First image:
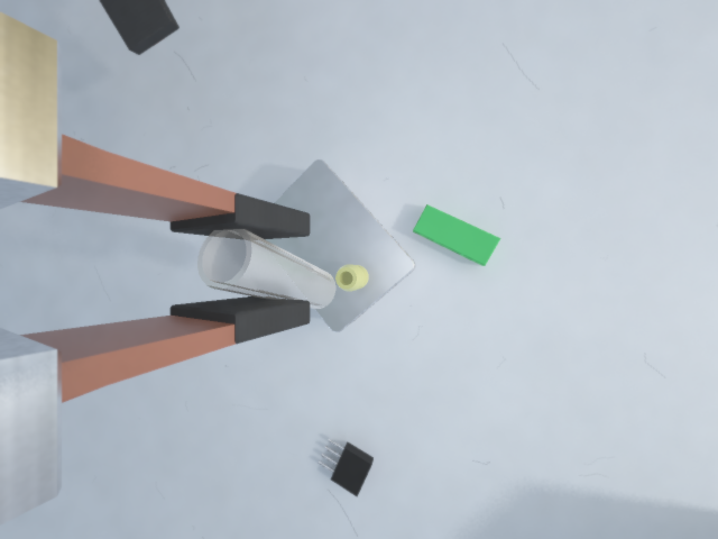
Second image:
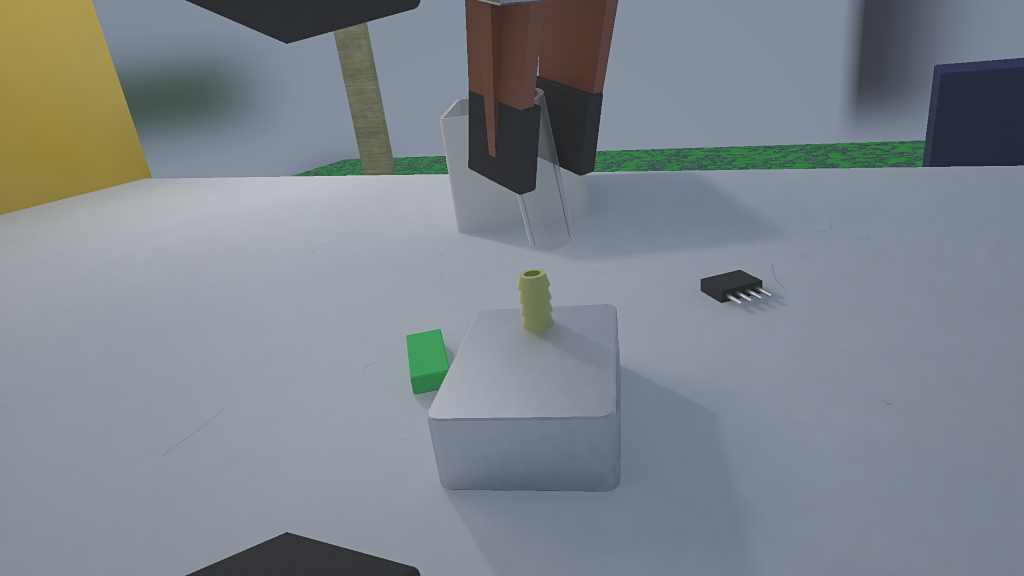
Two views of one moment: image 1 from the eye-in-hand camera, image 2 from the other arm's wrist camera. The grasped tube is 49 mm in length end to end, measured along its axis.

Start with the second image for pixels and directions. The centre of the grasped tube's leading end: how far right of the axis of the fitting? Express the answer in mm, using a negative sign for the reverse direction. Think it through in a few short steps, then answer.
Leading end at (551, 239), fitting at (532, 273)
Gap along the axis ≈ 12.6 mm
Pushed straight on, it lands at (555, 274)
Its miss has a component of 23.0 px right
Scale that way ≈ 2.9 px/mm
Offset = 23.0 / 2.9 = 7.9 mm
So: 7.9

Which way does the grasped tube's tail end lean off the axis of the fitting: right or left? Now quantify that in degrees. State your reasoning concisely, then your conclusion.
Leading end at (551, 239)
20 mm back along its center line: (539, 185)
If it were straight, that would be at (545, 180)
The difference has a component of 7.3 px left
At about 3.13 px/mm, that's 7.3 / 3.13 = 2.3 mm
Its tail end leans asin(2.3 / 20) = 7° that way, so its leading end points right
So: 7° left

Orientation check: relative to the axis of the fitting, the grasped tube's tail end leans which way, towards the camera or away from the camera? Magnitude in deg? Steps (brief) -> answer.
Leading end at (551, 239)
20 mm back along its center line: (539, 185)
If it were straight, that would be at (545, 180)
The difference has a component of 2.8 px towards the camera
At about 0.68 px/mm, that's 2.8 / 0.68 = 4.1 mm
Its tail end leans asin(4.1 / 20) = 12° that way, so its leading end points away from the camera
So: 12° towards

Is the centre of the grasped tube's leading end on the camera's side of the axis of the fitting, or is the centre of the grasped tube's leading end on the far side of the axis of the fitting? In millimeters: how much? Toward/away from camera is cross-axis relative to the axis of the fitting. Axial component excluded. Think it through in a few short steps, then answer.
The second image: leading end at (551, 239), fitting at (532, 273)
The first image: leading end at (318, 289), fitting at (346, 278)
Let g be the gap along the axis, d the offset away from the second image's camera, and s the offset to the right in the second image
s ≈ 7.9 mm
In the second image it looks 10.6 mm out along the axis: 0.94 g + 0.35 d - 0.01 s = 10.6
In the first image it looks 11.2 mm out along the axis: 0.27 g - 0.65 d + 0.71 s = 11.2
Solving: g = 12.6 mm, d = -3.4 mm
So: 3.4 mm to the camera's side
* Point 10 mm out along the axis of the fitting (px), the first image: (339, 279)
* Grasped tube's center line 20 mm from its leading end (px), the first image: (290, 279)
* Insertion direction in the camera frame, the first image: [0.25, 0.00, 0.97]
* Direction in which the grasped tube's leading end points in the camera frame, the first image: [0.32, 0.22, 0.92]
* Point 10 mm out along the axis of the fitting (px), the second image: (528, 246)
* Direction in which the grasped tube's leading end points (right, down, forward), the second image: [0.24, 0.81, 0.54]
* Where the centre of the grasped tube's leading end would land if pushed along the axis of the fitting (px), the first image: (328, 287)
